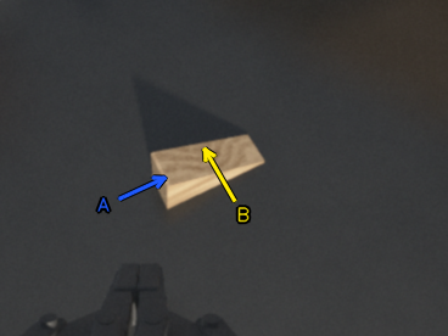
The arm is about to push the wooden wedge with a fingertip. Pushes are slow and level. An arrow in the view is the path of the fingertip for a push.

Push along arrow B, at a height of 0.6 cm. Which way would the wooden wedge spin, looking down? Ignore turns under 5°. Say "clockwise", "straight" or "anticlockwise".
anticlockwise
